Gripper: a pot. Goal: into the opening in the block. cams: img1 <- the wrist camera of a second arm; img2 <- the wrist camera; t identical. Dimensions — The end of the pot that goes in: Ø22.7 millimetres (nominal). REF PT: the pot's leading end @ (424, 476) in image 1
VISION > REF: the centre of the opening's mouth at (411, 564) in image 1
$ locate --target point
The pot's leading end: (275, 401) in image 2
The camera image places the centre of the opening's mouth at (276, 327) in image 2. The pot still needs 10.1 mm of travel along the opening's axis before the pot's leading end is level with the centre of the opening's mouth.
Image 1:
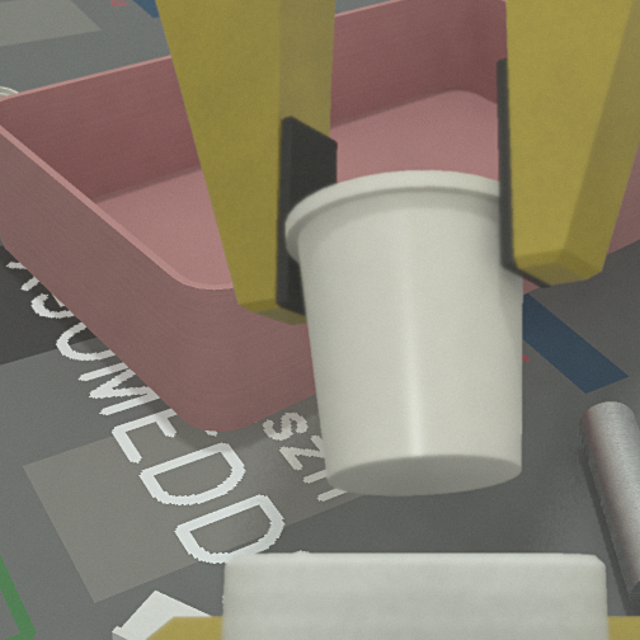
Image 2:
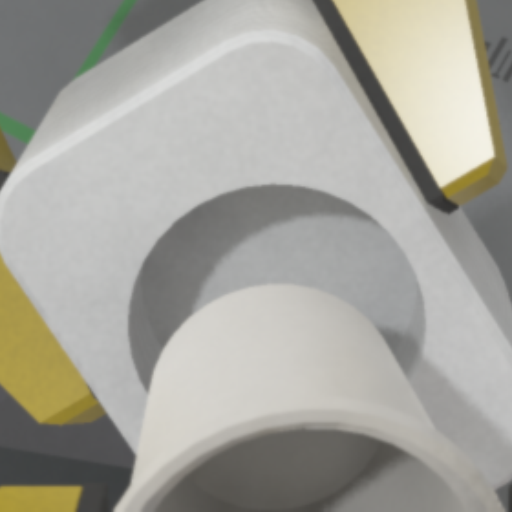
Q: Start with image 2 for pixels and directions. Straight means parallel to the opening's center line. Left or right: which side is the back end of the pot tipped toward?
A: Right

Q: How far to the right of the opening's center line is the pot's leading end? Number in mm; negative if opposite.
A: 0

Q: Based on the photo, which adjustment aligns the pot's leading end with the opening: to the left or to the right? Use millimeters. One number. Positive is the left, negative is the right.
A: 0

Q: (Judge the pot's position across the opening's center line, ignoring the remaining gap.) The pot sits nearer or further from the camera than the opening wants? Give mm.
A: Further, 3 mm.

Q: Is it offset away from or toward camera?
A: Away

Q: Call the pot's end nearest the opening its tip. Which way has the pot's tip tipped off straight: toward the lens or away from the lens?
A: Toward the lens, by 2.5°.

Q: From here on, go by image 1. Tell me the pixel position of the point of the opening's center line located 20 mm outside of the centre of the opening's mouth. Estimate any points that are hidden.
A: (411, 389)

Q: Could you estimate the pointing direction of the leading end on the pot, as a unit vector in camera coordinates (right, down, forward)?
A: [0.06, 0.93, -0.35]

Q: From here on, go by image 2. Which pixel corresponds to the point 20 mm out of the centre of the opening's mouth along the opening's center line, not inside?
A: (272, 417)

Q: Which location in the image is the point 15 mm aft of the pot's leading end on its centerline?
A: (289, 486)

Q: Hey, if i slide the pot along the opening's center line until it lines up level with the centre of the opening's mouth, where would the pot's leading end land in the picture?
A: (277, 357)

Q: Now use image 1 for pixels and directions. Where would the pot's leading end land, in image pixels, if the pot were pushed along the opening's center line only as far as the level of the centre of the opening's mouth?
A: (424, 565)
